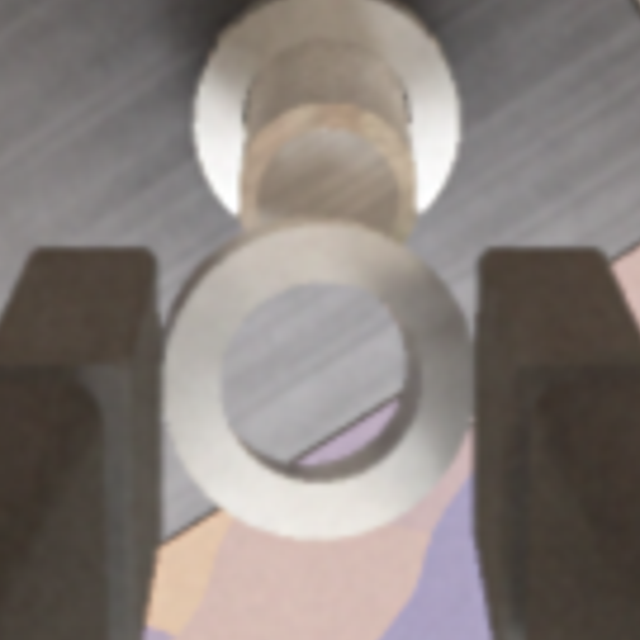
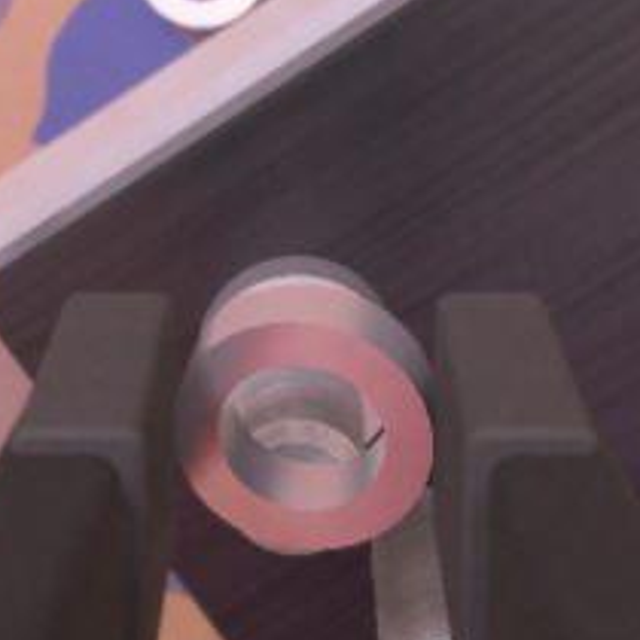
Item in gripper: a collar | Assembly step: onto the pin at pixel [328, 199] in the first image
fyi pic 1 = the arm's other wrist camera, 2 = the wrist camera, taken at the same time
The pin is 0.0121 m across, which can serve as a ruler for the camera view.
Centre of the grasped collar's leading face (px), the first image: (308, 367)
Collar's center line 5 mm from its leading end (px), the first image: (319, 381)
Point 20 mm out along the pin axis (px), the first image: (329, 284)
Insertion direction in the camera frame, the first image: [0.00, -0.30, 0.95]
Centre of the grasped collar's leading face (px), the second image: (312, 394)
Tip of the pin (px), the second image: (296, 495)
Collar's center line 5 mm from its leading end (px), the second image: (302, 431)
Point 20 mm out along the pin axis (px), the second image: (294, 638)
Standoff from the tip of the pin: 4 mm
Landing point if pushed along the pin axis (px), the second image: (311, 376)
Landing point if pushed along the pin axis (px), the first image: (308, 351)
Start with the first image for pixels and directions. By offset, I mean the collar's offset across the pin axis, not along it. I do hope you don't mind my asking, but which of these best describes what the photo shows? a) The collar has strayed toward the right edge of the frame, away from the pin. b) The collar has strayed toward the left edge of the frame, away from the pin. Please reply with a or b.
b
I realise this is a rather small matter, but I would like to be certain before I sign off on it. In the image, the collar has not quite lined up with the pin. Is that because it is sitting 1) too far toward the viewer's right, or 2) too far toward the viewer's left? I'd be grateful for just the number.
2
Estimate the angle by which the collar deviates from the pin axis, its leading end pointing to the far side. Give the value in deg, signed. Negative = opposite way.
9
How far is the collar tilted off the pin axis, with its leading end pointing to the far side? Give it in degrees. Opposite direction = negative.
9
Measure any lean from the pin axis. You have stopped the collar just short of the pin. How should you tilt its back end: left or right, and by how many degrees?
Left, 8°
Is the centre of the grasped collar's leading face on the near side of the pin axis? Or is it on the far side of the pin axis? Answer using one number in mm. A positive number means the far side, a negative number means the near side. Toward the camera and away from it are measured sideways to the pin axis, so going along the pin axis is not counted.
10
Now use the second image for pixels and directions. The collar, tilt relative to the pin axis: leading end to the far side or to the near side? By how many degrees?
Near side, 9°
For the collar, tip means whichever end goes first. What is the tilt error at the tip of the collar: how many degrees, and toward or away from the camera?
9° toward the camera
